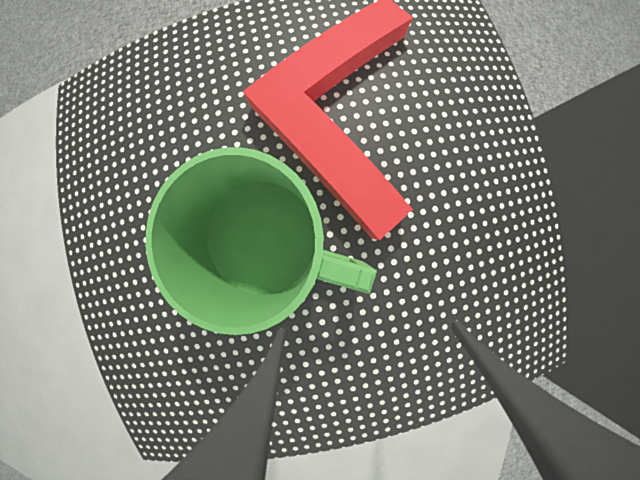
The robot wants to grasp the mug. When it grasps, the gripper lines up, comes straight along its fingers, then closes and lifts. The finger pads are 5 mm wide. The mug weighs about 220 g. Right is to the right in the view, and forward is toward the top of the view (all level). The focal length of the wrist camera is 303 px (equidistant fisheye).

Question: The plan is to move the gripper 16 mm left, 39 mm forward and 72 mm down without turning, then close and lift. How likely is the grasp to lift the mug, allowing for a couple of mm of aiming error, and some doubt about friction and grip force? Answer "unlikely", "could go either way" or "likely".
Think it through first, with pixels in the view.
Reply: Open fingertips: (271, 227) and (378, 226)
Their height above the table: 36 mm
Way in: clear.
The fingers overlap it by 48 mm from their tips.
Width at the pads: 4 mm
Once gripped, the pads press on it about 5° from head-on.
Weight: about 220 g
Center of mass: (259, 242)
The pads can hold that.
Answer: likely
